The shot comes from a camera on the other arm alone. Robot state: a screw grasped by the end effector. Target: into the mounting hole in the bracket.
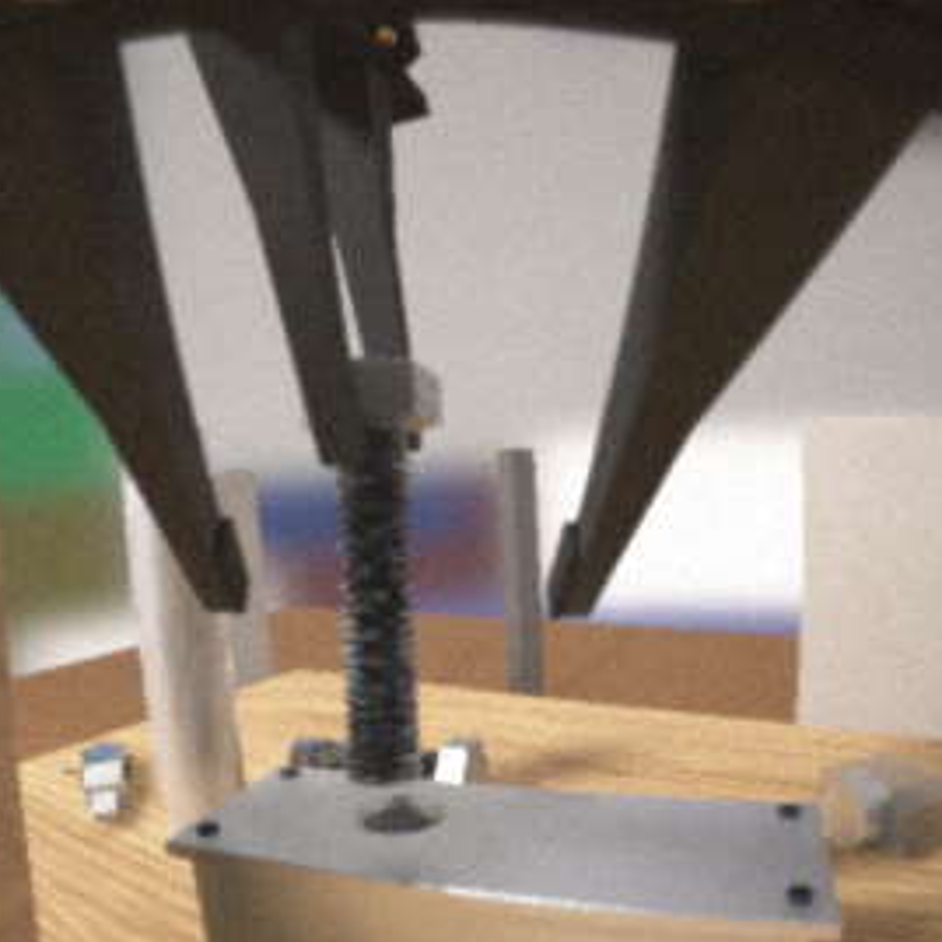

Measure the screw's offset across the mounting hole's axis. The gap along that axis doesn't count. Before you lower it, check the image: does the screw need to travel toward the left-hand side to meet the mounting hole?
No

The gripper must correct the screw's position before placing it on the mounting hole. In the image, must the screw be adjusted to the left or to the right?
To the right

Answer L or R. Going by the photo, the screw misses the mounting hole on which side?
L

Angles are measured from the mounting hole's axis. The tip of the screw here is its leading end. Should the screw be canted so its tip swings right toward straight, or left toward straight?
Right

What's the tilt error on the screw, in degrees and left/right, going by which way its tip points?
2° left

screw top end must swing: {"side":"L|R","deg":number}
{"side":"L","deg":2}

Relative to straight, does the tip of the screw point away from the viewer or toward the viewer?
toward

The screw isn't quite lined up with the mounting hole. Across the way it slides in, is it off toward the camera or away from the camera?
toward

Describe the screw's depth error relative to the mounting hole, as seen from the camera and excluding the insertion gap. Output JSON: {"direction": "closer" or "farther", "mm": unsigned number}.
{"direction": "closer", "mm": 9.2}

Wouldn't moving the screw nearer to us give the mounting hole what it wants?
No
